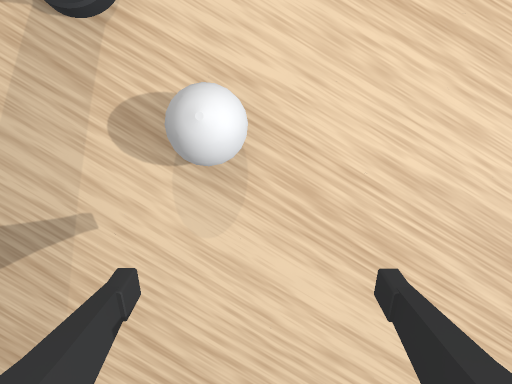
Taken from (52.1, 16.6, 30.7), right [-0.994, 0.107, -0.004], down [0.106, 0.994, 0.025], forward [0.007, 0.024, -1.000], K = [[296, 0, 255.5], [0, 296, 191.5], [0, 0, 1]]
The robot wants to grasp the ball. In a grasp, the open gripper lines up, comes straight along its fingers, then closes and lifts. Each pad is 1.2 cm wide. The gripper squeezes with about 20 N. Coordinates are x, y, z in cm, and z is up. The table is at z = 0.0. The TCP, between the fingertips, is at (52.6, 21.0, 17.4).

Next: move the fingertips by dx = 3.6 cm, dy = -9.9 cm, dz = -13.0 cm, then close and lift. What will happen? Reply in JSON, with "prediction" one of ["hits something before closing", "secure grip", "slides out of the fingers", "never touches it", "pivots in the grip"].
{"prediction": "secure grip"}

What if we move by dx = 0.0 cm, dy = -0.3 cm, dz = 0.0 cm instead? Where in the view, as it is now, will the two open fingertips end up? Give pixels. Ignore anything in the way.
(138, 275) and (374, 276)

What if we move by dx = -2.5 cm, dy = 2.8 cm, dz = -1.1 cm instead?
(205, 325) and (422, 325)
